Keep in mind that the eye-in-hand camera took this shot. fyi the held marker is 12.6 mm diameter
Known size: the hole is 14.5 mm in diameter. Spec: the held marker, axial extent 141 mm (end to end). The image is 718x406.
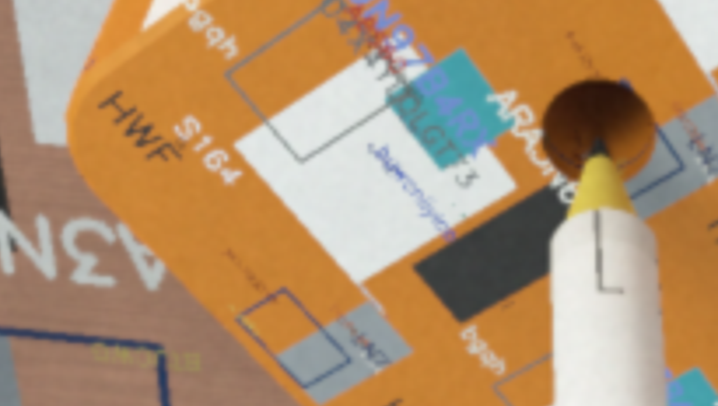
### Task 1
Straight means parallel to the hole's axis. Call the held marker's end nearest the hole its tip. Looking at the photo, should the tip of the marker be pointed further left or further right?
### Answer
It should be pointed further right.
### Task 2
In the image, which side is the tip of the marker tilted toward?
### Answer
Left
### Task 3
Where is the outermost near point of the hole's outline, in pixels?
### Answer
(600, 78)
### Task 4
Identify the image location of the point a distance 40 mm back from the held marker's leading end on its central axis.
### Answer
(610, 389)
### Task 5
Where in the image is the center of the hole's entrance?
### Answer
(598, 134)
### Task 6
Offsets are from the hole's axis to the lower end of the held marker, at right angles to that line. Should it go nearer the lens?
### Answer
Yes
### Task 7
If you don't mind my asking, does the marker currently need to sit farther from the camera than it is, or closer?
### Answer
closer
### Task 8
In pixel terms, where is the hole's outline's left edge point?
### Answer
(540, 131)
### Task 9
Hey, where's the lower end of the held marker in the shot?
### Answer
(598, 142)
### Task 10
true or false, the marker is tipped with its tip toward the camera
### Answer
true
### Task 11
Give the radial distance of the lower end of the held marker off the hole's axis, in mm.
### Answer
1 mm
